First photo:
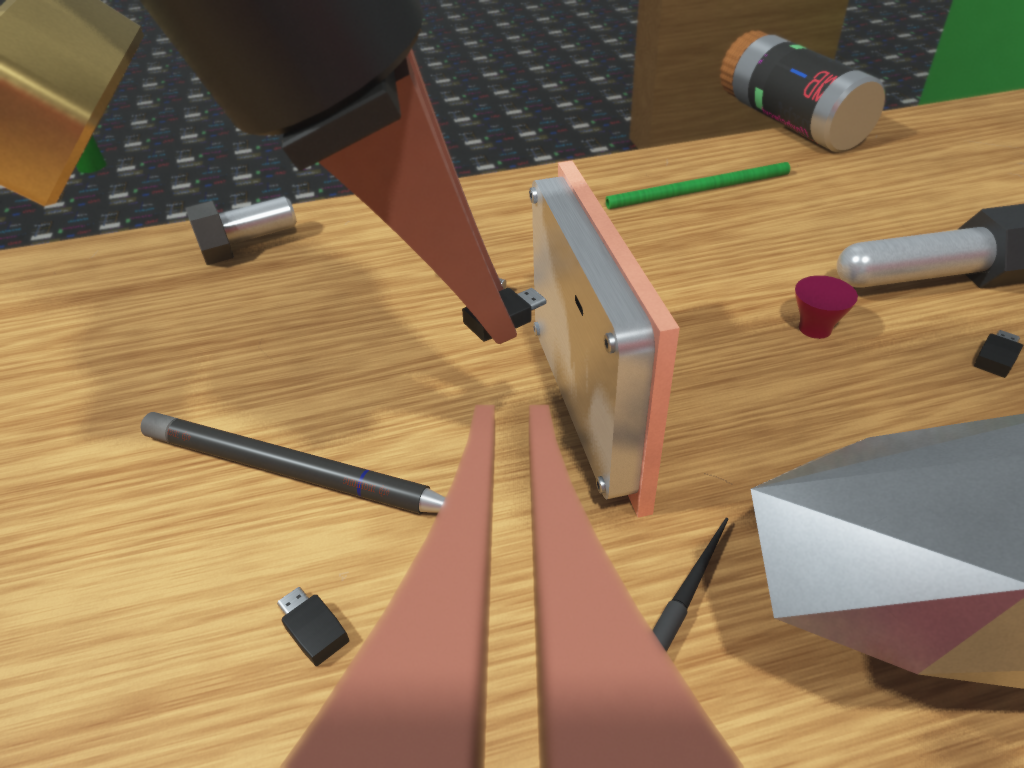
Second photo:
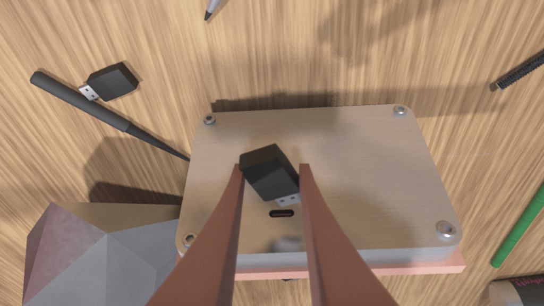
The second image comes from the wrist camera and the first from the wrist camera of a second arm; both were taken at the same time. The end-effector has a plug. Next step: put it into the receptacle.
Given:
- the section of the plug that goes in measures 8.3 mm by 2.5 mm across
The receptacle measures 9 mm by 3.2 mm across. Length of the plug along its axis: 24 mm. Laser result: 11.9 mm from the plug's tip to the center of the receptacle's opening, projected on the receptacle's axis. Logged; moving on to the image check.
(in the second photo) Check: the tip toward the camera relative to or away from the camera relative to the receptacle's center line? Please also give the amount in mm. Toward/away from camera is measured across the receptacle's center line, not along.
Toward, 4 mm

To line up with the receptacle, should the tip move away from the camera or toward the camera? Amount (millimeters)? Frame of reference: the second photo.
Away, 4 mm

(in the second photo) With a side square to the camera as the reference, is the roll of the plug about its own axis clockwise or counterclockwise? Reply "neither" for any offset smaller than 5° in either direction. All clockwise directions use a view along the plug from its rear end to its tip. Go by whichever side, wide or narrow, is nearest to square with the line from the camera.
Clockwise

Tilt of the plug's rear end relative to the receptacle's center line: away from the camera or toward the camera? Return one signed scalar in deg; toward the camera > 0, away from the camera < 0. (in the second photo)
1

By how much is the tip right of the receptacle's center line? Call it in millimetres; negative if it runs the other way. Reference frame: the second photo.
3

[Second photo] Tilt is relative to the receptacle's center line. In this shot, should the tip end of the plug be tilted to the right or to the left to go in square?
It should be tilted to the left.

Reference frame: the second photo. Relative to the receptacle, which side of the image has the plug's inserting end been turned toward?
Right

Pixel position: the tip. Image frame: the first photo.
(538, 295)

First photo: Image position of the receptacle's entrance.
(578, 305)

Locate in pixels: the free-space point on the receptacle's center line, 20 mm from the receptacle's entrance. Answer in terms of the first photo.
(516, 316)

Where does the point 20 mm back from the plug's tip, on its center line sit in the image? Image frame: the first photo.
(484, 319)

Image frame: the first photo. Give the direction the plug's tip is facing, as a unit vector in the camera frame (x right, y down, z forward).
[0.82, -0.41, 0.41]

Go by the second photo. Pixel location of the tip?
(291, 201)

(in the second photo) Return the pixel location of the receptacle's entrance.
(281, 213)

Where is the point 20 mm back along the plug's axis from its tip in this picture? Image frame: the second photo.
(263, 165)

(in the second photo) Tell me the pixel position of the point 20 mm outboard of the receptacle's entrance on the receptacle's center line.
(279, 177)

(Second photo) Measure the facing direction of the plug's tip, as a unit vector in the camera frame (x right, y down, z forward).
[0.42, 0.61, 0.67]

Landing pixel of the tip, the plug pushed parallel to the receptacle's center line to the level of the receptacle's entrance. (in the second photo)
(291, 221)

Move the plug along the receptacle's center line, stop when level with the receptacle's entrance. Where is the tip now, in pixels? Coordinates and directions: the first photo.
(576, 289)

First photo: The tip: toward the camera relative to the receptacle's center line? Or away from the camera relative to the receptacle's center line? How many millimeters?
0 mm

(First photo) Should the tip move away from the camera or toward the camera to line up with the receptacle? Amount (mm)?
0 mm
